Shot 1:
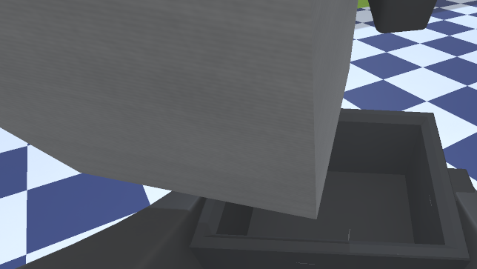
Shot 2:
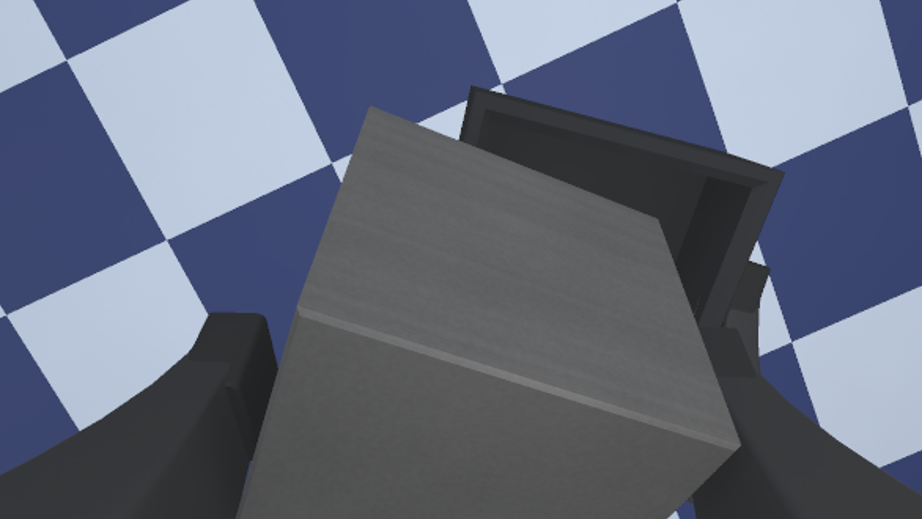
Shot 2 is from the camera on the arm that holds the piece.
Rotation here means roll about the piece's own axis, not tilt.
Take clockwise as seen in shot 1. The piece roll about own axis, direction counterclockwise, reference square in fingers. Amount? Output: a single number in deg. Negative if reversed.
-20.5

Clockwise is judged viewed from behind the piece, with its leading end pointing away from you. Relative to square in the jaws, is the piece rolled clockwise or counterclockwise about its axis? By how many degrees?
clockwise, 20.5°
